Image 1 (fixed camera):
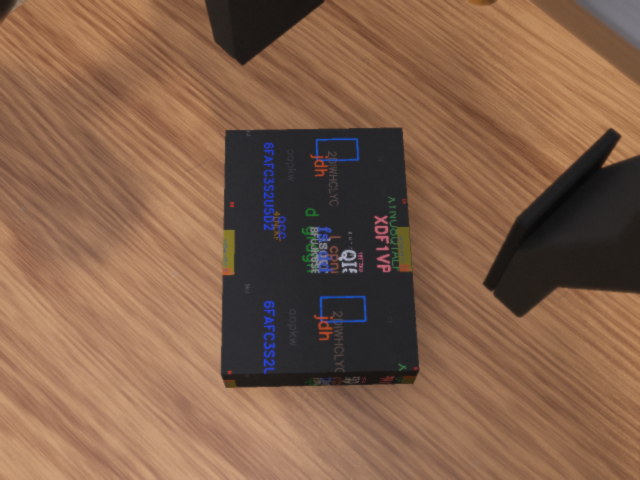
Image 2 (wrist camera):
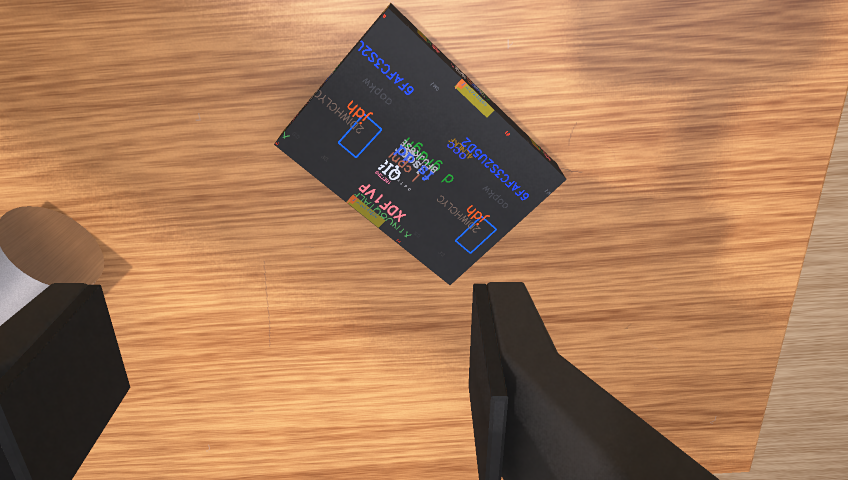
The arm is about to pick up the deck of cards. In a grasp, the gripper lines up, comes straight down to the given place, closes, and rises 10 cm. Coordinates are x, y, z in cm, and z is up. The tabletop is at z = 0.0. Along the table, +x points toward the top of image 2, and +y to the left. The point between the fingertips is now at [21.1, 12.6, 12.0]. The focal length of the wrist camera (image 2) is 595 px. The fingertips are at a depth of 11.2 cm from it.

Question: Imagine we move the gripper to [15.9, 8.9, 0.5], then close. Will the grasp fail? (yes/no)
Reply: yes

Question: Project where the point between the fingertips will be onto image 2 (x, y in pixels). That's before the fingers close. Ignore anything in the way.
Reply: [454, 270]

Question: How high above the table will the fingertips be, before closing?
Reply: 0.5 cm

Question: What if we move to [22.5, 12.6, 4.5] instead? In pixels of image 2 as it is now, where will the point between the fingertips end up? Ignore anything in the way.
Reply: [337, 141]

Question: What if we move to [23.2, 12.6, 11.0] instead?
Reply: [294, 212]

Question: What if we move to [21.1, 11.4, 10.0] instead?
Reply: [366, 282]
